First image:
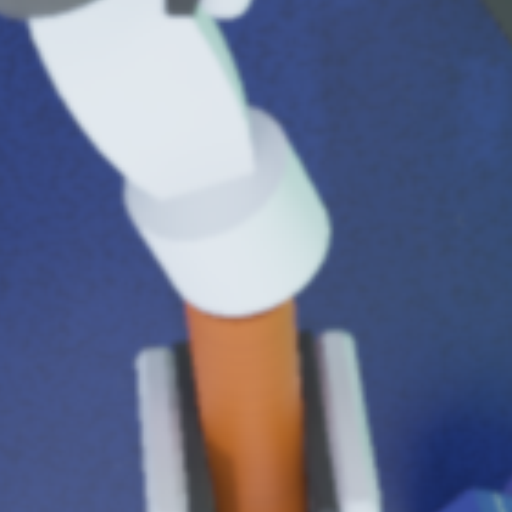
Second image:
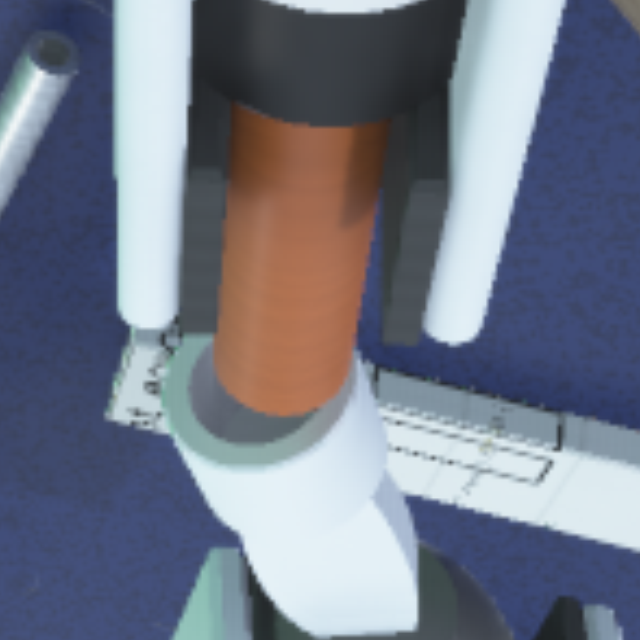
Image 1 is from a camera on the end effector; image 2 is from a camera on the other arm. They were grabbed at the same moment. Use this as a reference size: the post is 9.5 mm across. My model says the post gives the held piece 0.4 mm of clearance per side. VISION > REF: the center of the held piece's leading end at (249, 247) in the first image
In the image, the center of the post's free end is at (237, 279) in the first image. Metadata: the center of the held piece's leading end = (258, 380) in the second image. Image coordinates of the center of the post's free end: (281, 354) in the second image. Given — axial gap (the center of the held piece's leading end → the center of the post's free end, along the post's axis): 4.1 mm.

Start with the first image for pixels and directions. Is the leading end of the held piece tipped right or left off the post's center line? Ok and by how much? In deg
16° right
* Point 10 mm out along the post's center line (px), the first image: (229, 206)
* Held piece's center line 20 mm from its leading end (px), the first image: (165, 104)
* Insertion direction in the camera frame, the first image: [0.19, 0.68, 0.71]
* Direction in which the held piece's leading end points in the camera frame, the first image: [0.45, 0.62, 0.64]
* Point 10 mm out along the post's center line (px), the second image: (273, 426)
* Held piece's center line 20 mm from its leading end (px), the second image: (317, 511)
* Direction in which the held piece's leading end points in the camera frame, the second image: [-0.25, -0.48, -0.84]
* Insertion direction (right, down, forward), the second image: [0.03, -0.48, -0.88]
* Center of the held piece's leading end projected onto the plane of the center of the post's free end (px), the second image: (261, 350)
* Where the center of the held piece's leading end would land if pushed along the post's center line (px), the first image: (252, 276)
